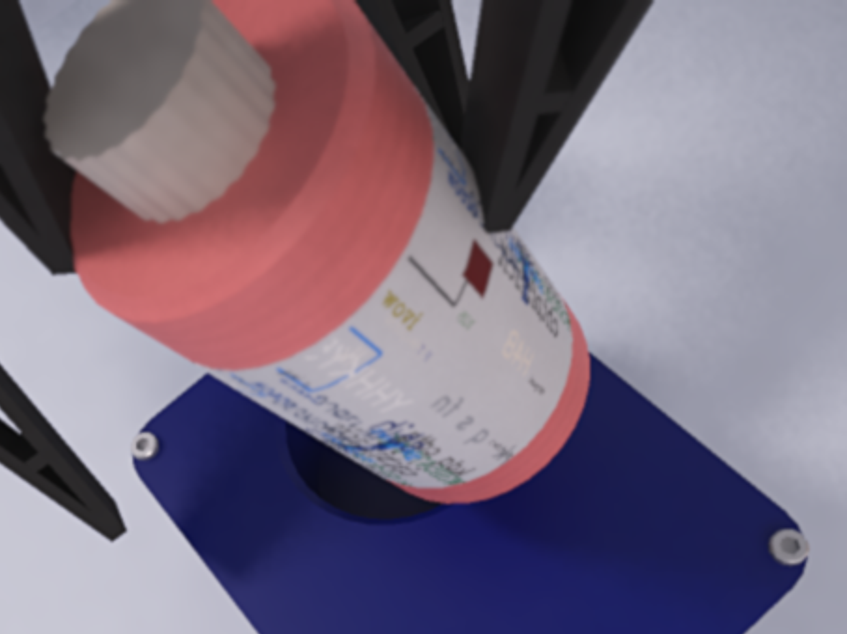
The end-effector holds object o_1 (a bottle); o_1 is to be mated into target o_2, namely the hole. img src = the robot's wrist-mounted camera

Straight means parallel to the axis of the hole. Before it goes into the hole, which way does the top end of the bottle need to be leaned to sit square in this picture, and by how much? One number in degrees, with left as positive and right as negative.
-19.4°
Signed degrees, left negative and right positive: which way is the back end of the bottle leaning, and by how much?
-19.4°
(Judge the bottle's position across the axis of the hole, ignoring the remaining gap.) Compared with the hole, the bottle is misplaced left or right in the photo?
Right
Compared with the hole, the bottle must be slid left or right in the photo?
Left
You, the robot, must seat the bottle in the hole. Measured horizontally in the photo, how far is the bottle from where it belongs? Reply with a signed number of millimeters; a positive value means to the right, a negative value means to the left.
+17.3 mm
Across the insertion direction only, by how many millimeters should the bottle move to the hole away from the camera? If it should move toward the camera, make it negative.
+12.2 mm
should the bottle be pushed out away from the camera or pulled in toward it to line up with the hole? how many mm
pushed out away from the camera, 12.2 mm
